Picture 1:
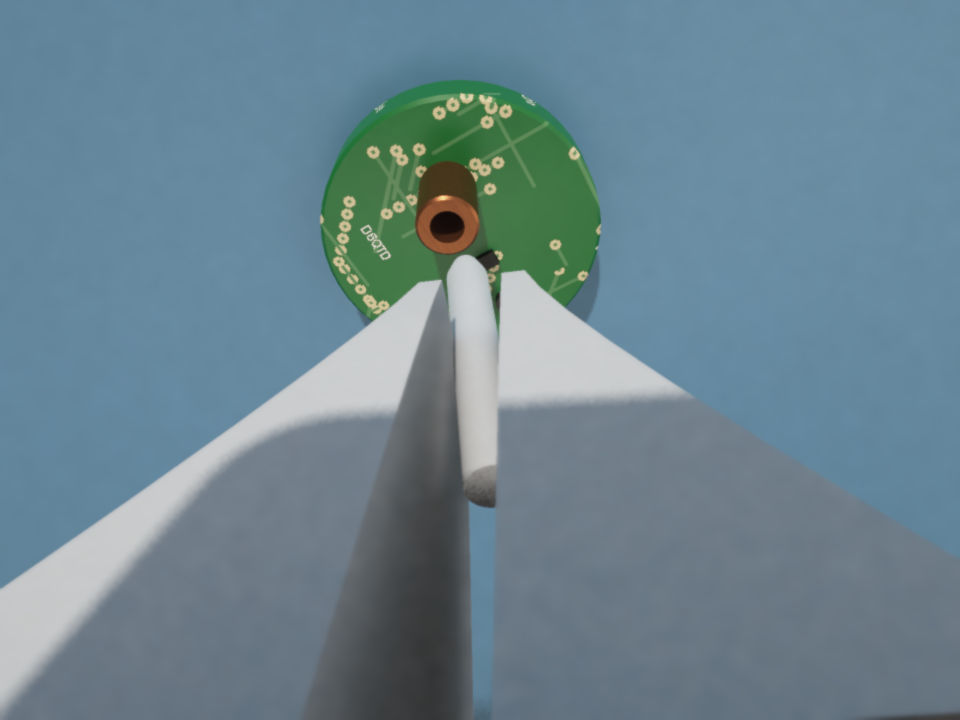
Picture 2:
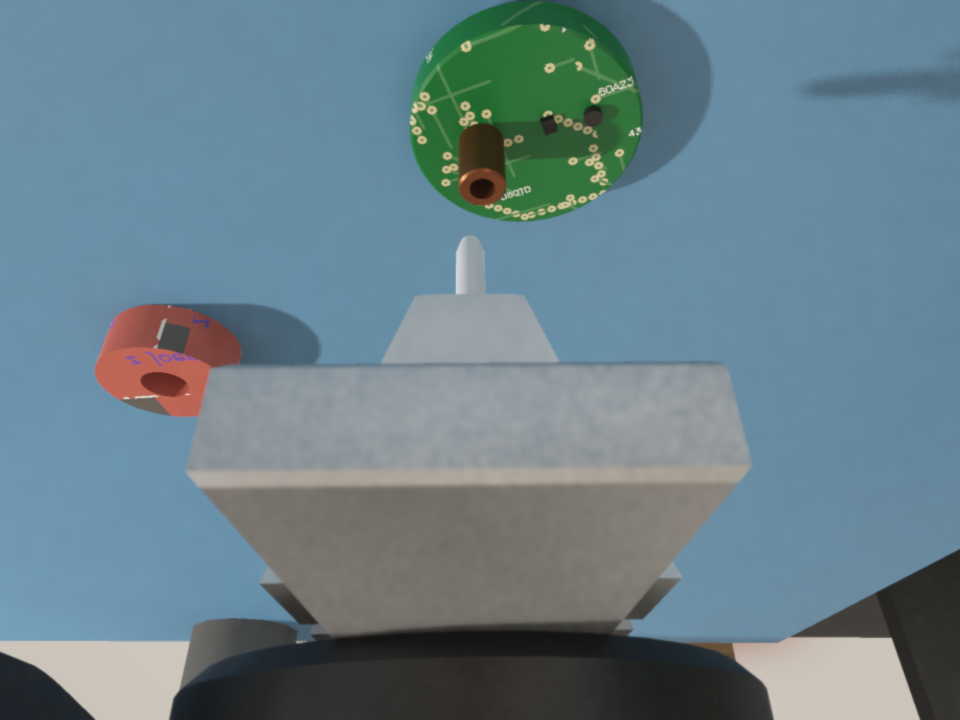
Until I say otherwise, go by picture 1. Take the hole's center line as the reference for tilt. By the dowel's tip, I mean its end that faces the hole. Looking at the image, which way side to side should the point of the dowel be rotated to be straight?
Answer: Right
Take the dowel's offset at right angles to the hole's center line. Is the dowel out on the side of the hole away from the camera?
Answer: No
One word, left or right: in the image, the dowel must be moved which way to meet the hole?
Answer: left
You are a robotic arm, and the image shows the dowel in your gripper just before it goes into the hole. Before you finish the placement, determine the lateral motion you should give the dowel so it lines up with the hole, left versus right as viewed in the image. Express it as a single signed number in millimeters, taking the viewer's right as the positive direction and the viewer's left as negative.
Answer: -2.4 mm
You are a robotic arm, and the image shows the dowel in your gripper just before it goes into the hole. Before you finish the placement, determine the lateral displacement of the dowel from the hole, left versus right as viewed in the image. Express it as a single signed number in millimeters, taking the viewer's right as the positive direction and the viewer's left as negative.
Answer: +2.4 mm
